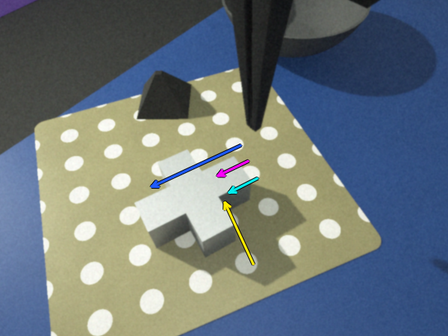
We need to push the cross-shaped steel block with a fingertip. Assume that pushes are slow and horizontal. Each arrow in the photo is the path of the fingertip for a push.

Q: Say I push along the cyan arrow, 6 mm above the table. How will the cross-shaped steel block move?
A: It slides along with almost no turn.
